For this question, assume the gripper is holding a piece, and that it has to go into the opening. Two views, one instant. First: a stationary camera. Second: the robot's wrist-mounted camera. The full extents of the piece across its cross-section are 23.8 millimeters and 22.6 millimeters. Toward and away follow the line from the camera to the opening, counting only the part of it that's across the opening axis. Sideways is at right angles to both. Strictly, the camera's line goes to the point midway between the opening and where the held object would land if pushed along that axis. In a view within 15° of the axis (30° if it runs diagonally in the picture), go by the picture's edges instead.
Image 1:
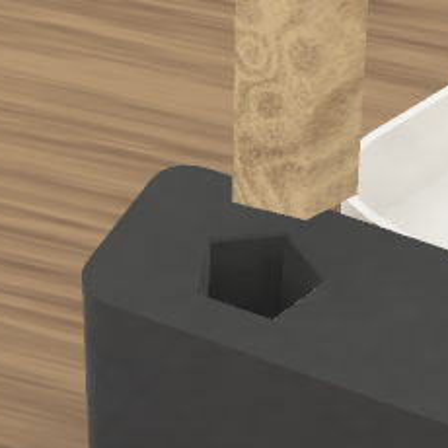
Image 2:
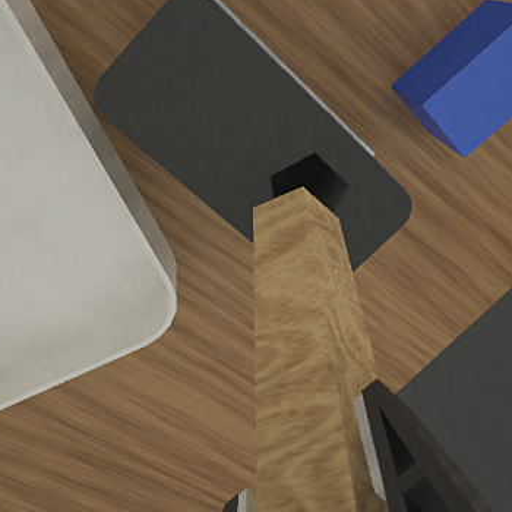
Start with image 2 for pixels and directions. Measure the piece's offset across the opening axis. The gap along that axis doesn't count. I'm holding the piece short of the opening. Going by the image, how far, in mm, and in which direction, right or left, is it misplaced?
7.2 mm, left

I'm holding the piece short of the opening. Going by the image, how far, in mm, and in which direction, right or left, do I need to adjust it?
7.2 mm, right

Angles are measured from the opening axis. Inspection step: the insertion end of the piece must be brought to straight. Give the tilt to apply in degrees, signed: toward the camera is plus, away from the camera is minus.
-10.4°

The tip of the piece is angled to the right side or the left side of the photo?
It is angled to the right side.
